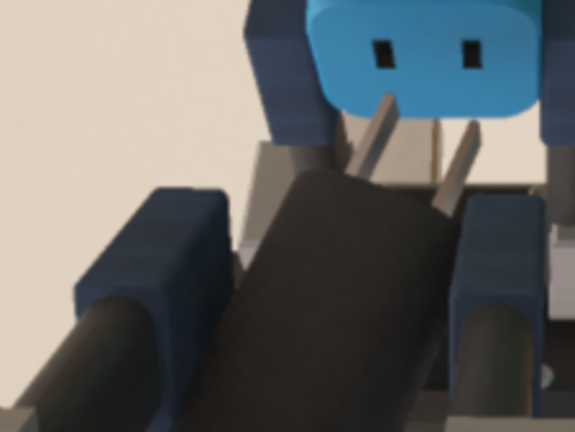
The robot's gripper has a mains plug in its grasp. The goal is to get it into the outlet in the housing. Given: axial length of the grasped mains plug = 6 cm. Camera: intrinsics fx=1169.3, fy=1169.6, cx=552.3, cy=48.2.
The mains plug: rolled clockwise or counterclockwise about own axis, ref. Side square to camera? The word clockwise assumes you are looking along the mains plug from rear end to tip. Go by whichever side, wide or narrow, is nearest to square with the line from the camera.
Counterclockwise
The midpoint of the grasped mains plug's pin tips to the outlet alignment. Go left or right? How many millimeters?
Left, 2 mm
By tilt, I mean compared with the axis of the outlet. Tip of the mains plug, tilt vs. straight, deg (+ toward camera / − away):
5°
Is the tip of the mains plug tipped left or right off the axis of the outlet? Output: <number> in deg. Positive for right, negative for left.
20
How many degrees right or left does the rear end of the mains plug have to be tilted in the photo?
20° right.
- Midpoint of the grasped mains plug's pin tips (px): (435, 116)
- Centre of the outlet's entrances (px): (427, 54)
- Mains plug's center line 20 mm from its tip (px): (376, 241)
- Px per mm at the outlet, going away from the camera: 3.8
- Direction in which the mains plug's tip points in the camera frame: [0.34, -0.80, 0.49]
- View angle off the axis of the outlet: 56 degrees
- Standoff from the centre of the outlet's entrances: 10 mm
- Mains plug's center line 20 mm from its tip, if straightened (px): (428, 247)
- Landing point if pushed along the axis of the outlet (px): (438, 58)
